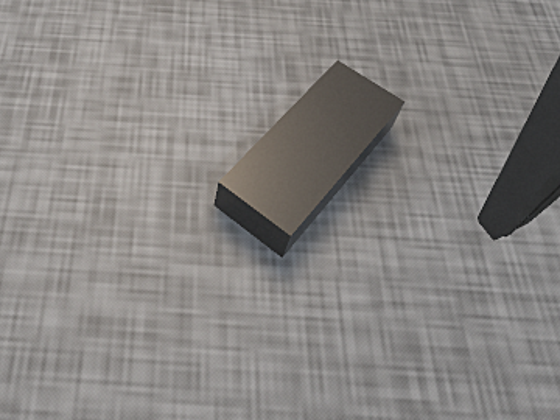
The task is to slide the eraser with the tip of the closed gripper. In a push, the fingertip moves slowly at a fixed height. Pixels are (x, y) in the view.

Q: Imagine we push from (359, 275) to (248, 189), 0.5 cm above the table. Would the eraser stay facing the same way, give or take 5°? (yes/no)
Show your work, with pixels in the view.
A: In the view, it goes mostly left.
The center of mass is at (311, 152).
The push's line passes below the center of mass.
Pushing left, below the center of mass, turns it clockwise.
Answer: no
